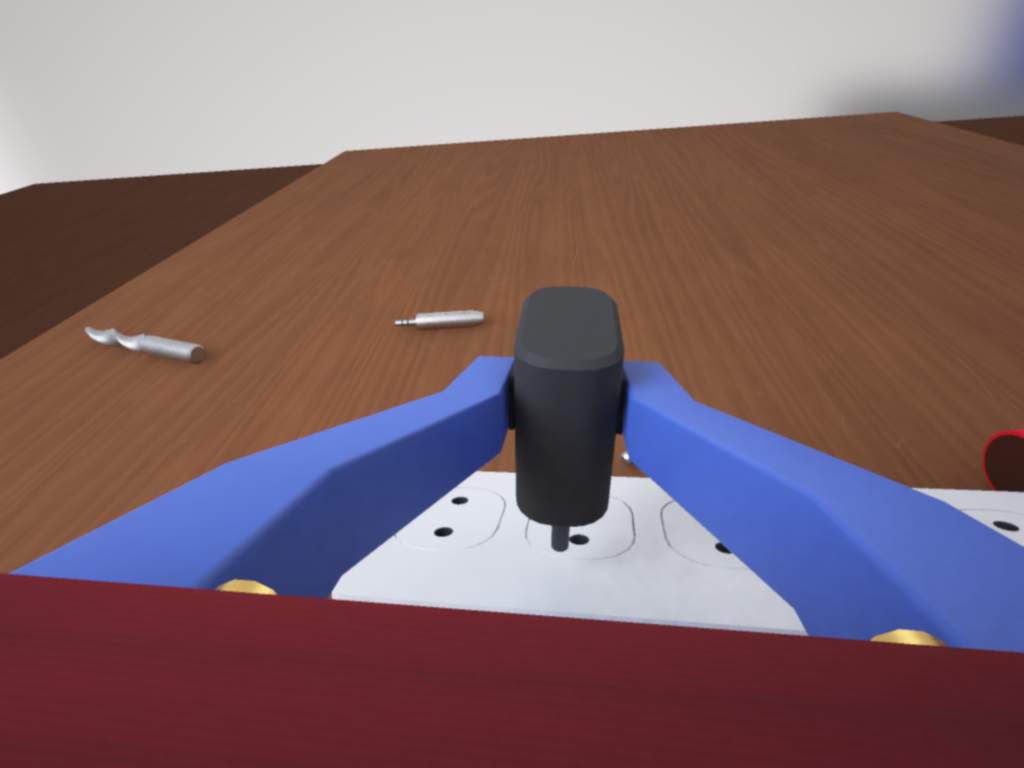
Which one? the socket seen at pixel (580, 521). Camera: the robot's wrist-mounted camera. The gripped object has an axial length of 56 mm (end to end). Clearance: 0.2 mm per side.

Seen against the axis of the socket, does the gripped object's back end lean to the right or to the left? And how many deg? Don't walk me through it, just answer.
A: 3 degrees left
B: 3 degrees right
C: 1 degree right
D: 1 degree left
B
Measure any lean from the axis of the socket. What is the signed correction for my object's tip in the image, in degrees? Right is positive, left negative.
3°
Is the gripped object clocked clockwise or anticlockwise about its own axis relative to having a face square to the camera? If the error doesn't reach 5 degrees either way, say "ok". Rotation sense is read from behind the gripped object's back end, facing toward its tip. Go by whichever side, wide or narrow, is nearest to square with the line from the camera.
ok
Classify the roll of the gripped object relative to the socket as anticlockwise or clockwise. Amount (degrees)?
anticlockwise, 3 degrees
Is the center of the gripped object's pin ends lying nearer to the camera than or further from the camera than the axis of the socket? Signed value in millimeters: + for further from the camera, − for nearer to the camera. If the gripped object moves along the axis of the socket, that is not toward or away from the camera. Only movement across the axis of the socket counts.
-16.2
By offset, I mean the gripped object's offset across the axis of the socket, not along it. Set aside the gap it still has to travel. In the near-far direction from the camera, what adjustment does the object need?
Move it farther from the camera.
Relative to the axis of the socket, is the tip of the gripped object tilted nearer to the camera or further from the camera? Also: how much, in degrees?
further, 15 degrees
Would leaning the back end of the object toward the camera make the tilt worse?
Yes
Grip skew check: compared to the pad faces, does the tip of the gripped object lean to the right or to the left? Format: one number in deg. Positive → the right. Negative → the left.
0
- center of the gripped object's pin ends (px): (560, 518)
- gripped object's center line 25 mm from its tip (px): (564, 440)
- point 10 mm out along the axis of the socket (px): (580, 490)
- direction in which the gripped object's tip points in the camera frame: [0.01, 0.86, 0.51]
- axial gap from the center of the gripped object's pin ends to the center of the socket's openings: 10.0 mm
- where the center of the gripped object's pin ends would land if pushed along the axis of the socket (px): (561, 552)
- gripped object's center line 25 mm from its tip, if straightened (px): (559, 427)
